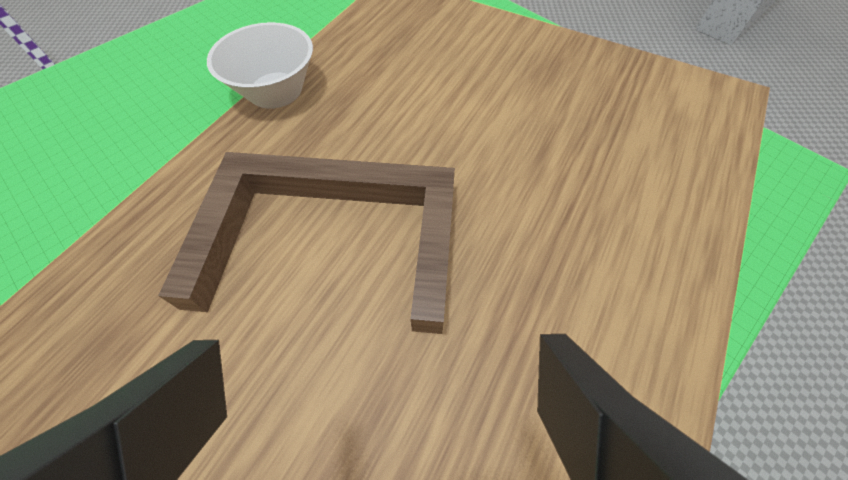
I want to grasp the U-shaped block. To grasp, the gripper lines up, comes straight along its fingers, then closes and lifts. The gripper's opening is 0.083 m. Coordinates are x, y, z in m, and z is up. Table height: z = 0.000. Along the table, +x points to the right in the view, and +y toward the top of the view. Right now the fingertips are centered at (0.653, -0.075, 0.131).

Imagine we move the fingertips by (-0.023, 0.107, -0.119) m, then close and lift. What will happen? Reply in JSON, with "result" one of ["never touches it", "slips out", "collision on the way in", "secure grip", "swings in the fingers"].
{"result": "collision on the way in"}

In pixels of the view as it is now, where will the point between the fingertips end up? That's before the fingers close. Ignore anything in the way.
(372, 246)

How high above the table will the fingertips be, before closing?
0.012 m

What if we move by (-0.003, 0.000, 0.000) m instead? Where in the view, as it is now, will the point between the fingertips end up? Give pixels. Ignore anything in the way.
(369, 376)

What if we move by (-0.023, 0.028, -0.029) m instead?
(330, 312)
